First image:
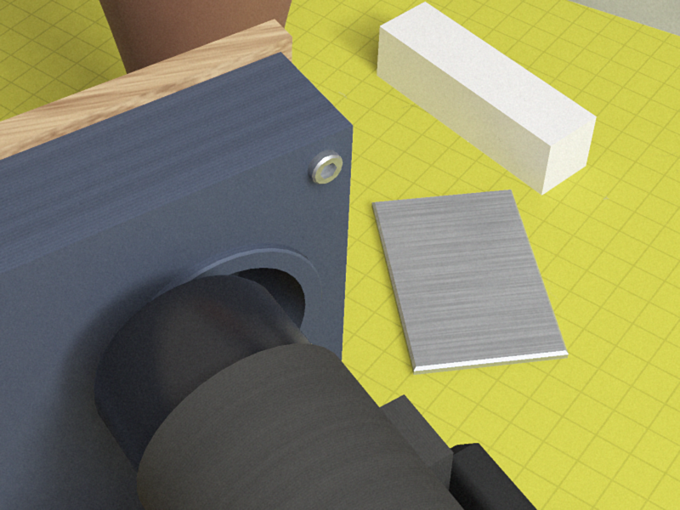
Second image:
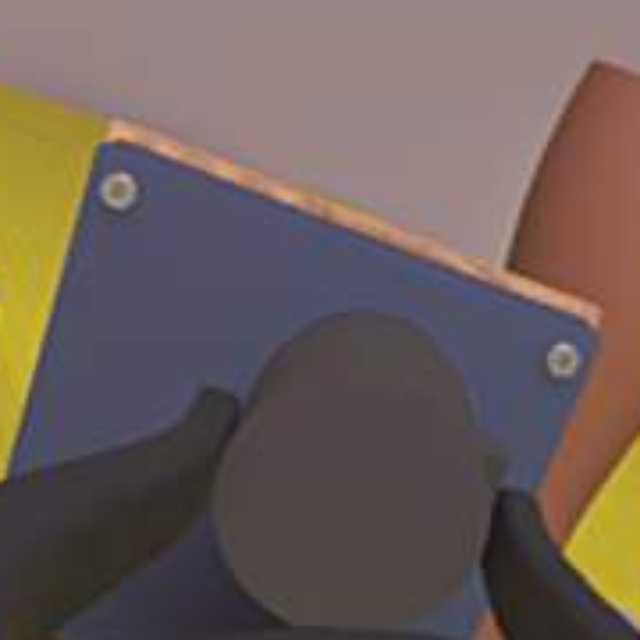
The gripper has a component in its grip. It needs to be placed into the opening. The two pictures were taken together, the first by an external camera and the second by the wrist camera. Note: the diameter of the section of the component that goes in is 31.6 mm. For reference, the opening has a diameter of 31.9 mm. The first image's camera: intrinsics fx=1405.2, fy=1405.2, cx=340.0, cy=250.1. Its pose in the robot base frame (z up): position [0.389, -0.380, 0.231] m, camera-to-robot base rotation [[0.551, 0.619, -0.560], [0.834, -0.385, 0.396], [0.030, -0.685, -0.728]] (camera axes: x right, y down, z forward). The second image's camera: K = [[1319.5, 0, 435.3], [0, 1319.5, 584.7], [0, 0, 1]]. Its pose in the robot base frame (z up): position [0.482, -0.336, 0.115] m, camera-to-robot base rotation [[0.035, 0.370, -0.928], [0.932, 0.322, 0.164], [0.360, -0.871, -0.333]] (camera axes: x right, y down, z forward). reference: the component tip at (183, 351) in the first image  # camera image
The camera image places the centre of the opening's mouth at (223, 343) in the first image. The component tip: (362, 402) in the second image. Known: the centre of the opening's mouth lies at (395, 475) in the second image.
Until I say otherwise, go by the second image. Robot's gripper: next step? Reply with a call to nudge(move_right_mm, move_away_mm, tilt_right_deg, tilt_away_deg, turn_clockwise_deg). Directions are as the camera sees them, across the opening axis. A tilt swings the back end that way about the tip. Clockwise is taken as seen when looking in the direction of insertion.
nudge(5.9, 14.6, 0, 0, 0)
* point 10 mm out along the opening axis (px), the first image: (254, 384)
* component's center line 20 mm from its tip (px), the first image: (250, 442)
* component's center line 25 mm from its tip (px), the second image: (358, 442)
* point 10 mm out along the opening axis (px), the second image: (396, 492)
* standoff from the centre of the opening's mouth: 6.8 mm
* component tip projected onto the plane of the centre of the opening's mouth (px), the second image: (362, 393)
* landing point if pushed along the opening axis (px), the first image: (162, 322)
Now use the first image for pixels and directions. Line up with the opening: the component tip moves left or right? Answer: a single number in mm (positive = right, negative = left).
5.7
